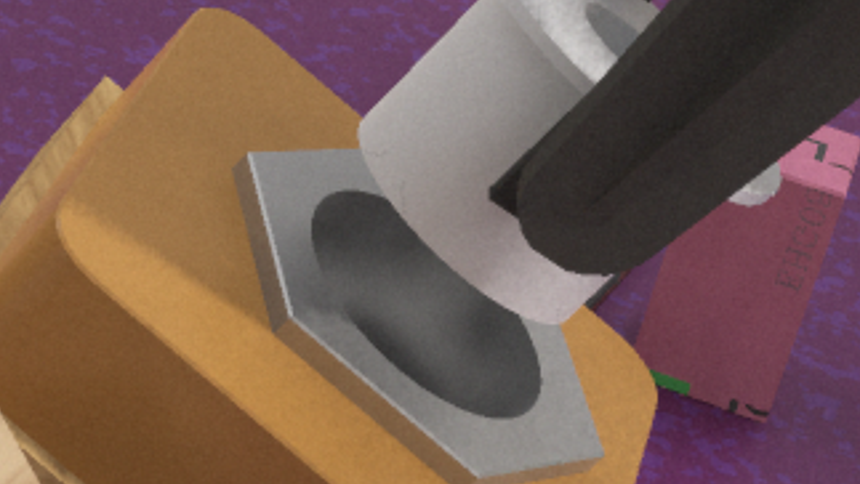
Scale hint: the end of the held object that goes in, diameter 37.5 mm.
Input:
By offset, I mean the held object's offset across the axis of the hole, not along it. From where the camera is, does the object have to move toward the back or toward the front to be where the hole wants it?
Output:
back
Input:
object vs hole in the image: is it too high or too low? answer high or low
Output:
high
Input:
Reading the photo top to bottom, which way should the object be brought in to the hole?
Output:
Toward the bottom
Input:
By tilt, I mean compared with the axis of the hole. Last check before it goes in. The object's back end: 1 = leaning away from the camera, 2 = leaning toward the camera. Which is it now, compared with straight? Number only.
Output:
1
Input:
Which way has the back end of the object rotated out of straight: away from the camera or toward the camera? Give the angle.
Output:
Away from the camera, 7°
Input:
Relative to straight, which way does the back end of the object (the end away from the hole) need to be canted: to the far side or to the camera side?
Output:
Camera side
